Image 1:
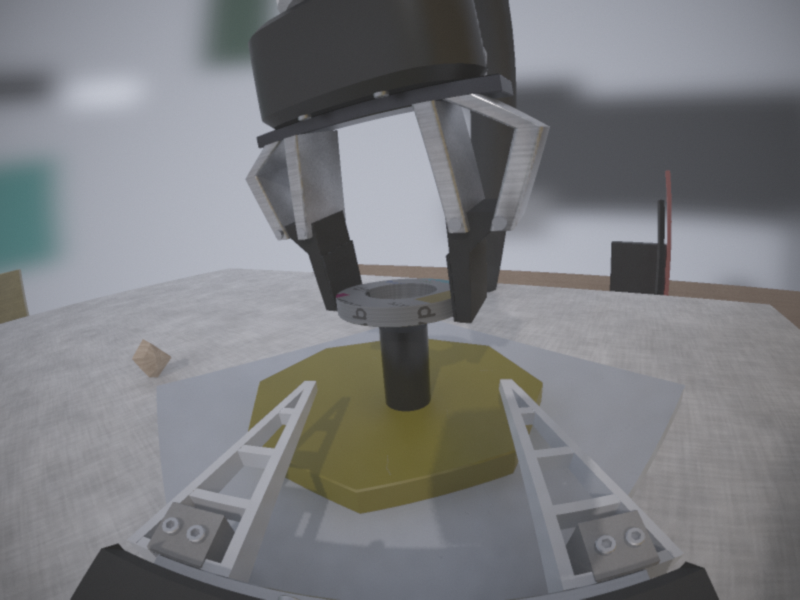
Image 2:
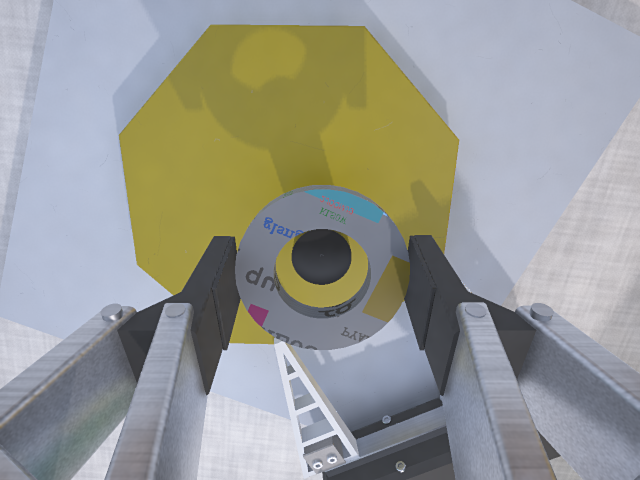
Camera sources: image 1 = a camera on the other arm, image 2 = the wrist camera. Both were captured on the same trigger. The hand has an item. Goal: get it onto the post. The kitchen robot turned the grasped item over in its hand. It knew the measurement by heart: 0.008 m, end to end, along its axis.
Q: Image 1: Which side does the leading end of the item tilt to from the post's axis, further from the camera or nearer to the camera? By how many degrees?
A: 0°
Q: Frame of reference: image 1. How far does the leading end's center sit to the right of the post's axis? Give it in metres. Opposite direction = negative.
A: 0.000
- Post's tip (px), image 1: (403, 325)
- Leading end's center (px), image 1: (401, 307)
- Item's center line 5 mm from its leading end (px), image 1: (401, 296)
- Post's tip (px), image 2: (321, 257)
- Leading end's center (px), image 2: (321, 266)
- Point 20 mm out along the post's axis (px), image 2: (322, 280)
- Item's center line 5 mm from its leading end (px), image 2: (322, 272)
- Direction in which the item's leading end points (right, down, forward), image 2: [0.02, -0.31, 0.95]
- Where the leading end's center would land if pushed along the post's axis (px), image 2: (321, 257)
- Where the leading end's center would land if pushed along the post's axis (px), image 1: (403, 325)
